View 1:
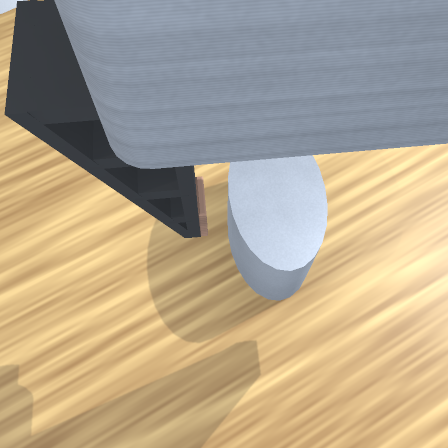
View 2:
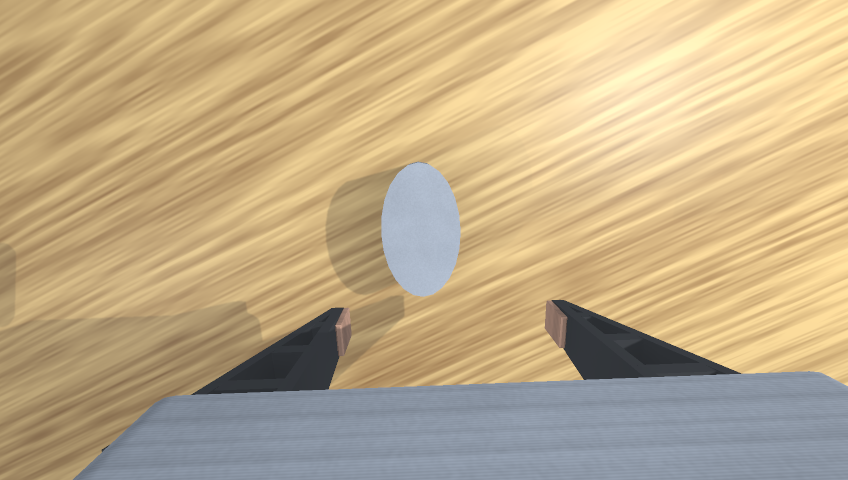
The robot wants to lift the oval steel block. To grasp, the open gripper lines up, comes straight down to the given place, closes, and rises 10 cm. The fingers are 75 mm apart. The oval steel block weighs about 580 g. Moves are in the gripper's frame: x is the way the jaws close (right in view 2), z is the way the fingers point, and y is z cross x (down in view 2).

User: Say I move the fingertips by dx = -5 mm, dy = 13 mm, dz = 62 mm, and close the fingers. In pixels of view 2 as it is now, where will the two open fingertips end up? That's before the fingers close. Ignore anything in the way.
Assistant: (365, 290) and (495, 286)

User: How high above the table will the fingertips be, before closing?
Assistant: 13 mm

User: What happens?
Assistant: A finger catches its edge, and pushes it aside.

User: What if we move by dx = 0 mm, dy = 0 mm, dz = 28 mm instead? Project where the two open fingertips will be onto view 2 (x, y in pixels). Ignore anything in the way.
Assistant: (362, 292) and (522, 287)

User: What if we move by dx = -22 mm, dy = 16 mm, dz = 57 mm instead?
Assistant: (333, 299) and (466, 295)

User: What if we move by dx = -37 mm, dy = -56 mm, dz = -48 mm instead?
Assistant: (98, 186) and (468, 174)

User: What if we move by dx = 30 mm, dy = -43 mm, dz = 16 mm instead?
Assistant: (425, 201) and (611, 195)

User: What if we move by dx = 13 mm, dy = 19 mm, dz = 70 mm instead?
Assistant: (397, 293) and (521, 289)

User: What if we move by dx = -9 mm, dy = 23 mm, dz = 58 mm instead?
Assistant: (357, 309) and (489, 305)

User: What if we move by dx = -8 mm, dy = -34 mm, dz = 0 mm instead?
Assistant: (320, 236) and (527, 230)

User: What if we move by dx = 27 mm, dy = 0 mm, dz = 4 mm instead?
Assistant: (420, 314) and (608, 307)
